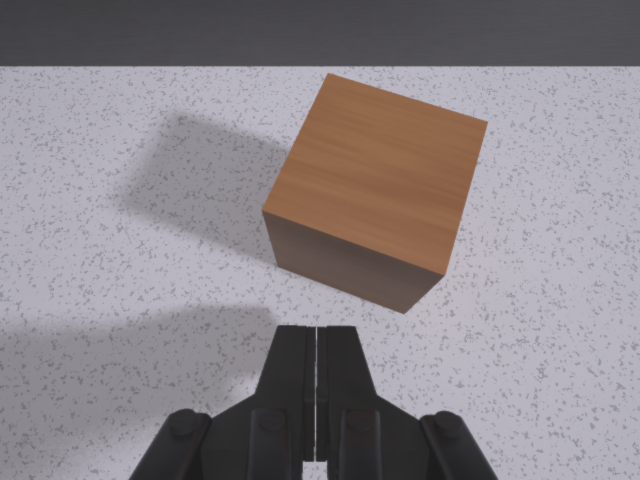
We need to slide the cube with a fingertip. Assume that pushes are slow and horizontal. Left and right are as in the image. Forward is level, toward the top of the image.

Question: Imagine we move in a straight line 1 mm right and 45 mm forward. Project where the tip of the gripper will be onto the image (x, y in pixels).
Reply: (320, 200)

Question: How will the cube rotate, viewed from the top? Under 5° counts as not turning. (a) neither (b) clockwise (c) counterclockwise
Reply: b
